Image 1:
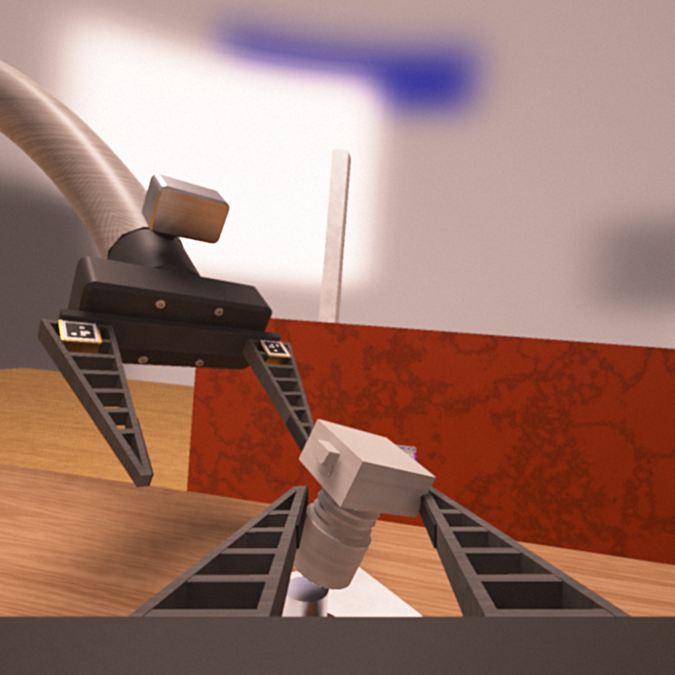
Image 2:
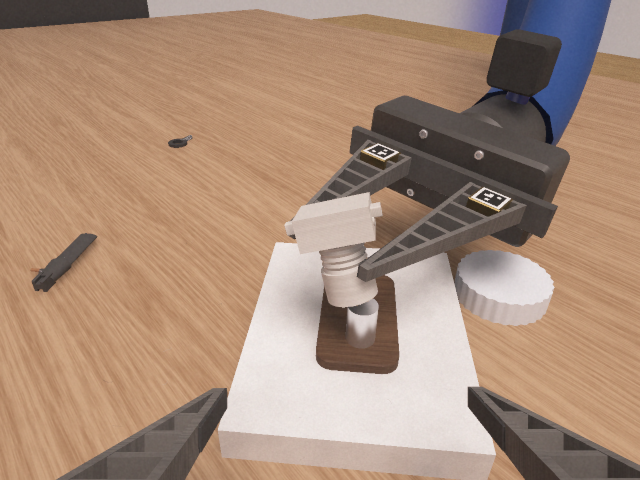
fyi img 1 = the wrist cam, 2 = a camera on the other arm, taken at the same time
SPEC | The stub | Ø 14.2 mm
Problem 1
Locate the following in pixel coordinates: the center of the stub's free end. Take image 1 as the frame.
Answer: x=306, y=588
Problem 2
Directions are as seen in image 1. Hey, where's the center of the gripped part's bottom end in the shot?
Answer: x=319, y=564
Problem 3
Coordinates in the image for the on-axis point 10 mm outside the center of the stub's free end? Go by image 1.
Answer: x=308, y=556
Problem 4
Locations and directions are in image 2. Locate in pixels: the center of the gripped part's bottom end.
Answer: x=352, y=295
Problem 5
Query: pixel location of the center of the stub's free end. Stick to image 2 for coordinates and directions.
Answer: x=363, y=305
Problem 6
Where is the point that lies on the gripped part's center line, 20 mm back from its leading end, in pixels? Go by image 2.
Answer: x=343, y=254
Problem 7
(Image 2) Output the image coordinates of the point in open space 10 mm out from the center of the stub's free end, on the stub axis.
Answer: x=364, y=287
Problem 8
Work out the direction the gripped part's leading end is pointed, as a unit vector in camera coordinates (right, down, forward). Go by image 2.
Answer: [0.23, 0.93, 0.28]
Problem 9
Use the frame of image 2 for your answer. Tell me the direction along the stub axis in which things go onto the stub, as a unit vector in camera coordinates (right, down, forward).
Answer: [-0.02, 0.84, 0.54]
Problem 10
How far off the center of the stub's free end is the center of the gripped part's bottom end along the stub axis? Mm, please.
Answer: 6.0 mm
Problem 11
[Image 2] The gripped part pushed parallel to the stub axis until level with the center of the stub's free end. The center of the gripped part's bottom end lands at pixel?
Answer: x=352, y=306
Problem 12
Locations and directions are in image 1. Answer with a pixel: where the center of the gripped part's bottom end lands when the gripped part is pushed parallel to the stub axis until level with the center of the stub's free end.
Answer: x=317, y=583
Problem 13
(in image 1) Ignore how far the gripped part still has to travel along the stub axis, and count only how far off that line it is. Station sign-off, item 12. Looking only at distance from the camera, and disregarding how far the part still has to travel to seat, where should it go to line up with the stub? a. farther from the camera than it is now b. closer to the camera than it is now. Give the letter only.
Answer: b
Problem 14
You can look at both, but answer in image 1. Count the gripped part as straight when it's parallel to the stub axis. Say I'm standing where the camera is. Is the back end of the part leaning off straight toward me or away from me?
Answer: Toward
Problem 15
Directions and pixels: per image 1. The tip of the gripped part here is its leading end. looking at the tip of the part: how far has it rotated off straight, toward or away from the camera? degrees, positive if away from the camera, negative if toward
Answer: +3°
